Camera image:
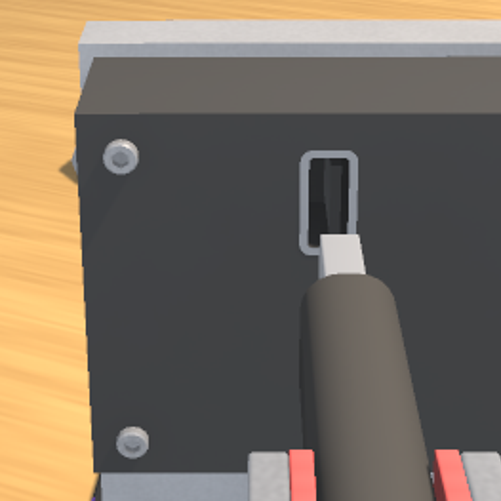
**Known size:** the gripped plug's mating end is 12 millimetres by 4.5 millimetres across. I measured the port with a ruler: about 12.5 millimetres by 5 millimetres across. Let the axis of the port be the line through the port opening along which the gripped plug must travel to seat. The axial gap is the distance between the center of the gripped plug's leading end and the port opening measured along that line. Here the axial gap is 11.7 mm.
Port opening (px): (328, 203)
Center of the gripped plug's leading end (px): (338, 279)
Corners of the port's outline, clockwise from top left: (309, 158), (349, 158), (347, 247), (307, 248)
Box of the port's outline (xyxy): [307, 158, 349, 248]
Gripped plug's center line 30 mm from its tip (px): (361, 459)
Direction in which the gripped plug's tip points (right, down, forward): [-0.01, -0.32, 0.95]
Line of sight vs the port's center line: 29°
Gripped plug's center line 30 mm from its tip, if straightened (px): (361, 459)
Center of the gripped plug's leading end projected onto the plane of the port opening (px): (331, 228)

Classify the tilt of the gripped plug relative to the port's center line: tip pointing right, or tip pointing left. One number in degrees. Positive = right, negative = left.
0

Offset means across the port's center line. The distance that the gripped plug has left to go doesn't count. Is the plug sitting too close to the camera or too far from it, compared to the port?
Too far

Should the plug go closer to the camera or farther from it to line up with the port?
Closer

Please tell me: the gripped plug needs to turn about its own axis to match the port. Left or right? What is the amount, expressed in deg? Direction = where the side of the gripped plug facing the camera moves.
0°

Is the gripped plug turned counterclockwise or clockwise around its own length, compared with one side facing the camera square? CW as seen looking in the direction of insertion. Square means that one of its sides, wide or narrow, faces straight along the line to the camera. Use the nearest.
Clockwise
